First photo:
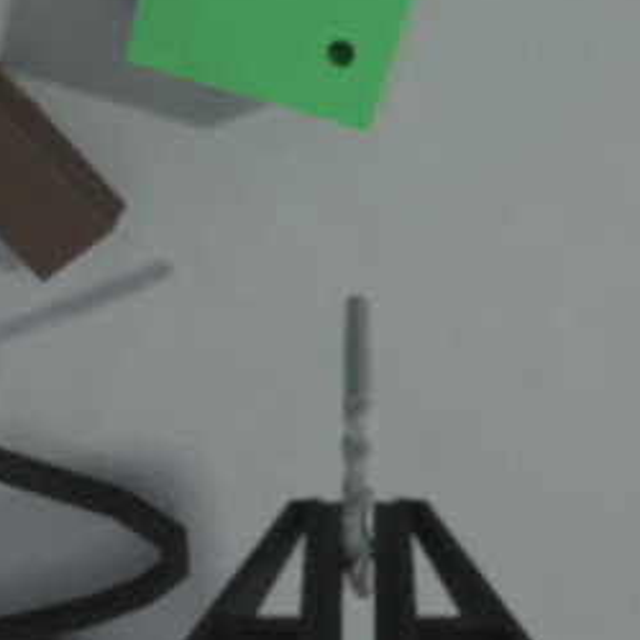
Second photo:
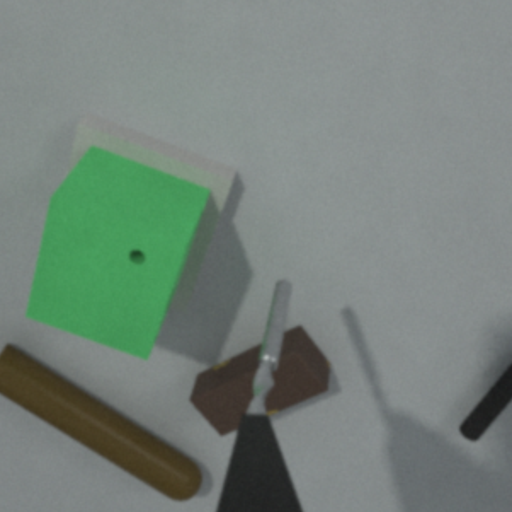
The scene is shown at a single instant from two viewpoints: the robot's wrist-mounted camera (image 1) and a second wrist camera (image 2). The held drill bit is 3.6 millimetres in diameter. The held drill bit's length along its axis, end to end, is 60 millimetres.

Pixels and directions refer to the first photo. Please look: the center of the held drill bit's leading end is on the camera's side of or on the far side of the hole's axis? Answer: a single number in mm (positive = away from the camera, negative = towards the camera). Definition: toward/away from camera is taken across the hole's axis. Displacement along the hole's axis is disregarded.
+33.7

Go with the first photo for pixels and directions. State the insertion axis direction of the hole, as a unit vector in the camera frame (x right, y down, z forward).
[0.02, -0.40, 0.91]

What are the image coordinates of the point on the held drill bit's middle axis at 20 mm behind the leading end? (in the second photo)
[272, 342]

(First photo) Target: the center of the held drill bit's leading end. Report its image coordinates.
[356, 305]

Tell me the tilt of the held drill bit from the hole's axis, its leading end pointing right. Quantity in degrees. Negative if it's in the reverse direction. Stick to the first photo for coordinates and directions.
-1.4

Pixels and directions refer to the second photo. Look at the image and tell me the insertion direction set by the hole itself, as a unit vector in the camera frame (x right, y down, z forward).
[0.14, -0.54, 0.83]

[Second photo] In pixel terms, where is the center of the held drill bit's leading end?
[284, 285]

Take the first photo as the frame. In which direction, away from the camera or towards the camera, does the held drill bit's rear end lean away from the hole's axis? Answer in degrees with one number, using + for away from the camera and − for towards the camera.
-0.2

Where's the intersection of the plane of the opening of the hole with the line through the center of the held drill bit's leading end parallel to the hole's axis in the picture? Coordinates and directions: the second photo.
[288, 263]

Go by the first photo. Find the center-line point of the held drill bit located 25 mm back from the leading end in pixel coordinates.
[357, 395]

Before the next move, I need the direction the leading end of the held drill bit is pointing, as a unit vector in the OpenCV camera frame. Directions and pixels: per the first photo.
[0.00, -0.40, 0.92]

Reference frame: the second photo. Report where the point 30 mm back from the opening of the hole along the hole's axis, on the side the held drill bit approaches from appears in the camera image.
[95, 337]

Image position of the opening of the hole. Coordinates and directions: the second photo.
[137, 257]

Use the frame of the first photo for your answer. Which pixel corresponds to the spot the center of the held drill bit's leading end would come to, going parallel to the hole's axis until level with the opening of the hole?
[358, 279]

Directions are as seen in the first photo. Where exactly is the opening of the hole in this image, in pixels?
[340, 53]

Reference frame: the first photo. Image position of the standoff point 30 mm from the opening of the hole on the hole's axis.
[331, 118]
